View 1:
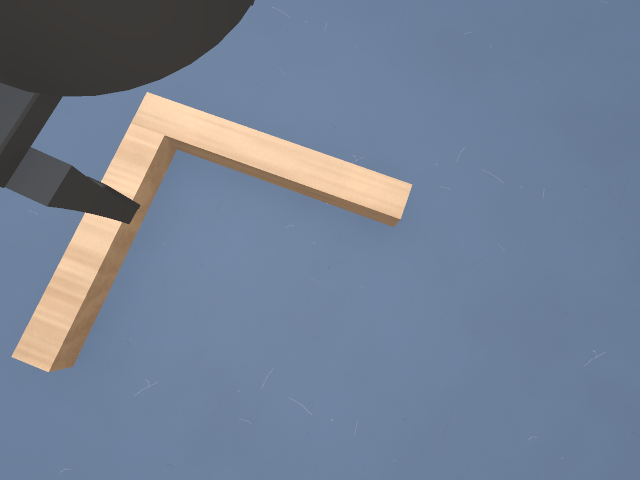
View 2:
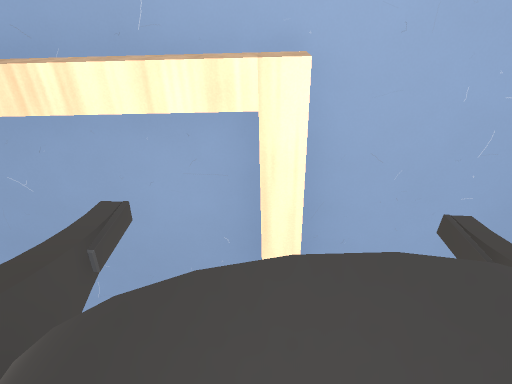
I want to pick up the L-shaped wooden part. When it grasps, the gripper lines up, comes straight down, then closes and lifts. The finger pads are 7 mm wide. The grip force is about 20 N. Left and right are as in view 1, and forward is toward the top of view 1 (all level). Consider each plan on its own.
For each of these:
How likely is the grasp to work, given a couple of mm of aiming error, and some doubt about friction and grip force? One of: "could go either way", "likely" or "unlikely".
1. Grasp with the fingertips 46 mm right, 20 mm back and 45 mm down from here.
likely
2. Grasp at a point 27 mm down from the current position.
unlikely
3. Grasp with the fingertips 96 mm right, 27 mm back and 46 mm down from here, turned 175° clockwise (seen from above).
likely
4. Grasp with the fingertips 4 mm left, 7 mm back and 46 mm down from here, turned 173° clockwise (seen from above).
likely
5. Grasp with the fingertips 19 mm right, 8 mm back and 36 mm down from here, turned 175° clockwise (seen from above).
could go either way
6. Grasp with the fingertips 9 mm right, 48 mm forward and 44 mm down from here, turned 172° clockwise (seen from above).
unlikely
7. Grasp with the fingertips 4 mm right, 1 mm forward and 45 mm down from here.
likely
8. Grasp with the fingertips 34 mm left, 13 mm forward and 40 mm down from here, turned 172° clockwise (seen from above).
unlikely
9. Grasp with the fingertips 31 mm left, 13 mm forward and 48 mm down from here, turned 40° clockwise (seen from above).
unlikely
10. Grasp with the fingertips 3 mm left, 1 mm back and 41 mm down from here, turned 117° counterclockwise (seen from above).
unlikely
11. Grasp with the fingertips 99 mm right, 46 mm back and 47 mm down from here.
unlikely
